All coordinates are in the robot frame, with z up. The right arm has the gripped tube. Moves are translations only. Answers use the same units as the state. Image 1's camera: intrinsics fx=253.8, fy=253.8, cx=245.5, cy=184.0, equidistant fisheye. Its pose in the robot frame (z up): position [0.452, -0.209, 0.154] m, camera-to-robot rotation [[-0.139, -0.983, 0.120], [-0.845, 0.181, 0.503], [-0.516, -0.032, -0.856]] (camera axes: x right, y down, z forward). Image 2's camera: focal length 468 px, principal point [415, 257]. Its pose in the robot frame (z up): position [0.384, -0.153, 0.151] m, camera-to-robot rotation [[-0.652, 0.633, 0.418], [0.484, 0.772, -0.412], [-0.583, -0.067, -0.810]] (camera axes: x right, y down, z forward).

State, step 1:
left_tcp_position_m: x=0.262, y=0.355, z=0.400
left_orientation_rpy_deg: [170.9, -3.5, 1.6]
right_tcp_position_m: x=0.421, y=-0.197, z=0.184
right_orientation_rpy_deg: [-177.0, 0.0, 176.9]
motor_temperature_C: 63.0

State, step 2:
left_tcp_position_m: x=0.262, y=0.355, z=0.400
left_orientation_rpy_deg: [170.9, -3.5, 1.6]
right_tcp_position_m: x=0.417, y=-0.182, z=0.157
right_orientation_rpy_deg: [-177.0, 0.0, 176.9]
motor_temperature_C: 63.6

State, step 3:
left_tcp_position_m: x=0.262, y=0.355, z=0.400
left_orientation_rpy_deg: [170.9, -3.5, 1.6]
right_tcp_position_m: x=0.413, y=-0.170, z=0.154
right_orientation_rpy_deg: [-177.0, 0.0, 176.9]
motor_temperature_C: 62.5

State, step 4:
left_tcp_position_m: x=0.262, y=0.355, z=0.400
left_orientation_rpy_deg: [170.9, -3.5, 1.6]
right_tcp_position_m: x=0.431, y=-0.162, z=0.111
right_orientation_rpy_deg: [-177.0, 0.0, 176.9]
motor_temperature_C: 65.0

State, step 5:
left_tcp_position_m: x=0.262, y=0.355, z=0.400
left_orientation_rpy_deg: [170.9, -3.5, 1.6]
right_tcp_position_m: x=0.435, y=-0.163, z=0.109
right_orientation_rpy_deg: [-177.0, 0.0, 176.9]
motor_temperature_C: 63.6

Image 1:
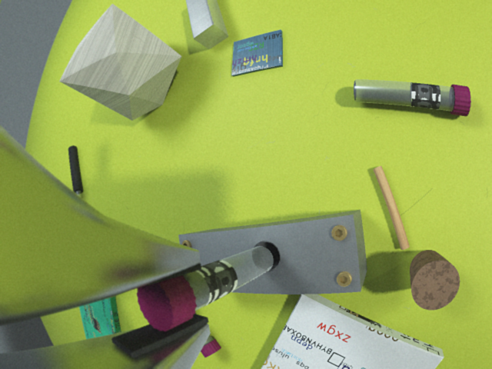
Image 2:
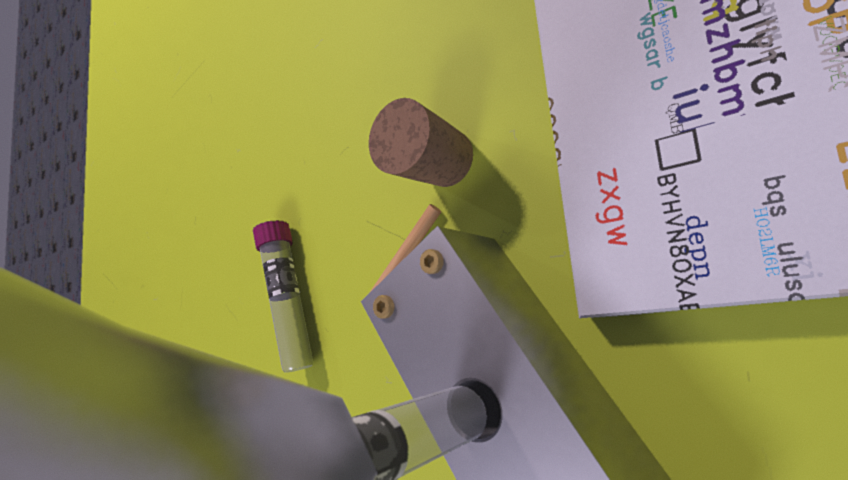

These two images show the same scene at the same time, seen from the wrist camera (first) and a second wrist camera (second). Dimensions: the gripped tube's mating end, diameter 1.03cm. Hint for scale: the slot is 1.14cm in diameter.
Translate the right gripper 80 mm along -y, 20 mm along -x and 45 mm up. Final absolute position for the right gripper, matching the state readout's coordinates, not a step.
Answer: x=0.415, y=-0.243, z=0.154

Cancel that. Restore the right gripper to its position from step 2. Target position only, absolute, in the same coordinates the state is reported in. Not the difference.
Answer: x=0.417, y=-0.182, z=0.157
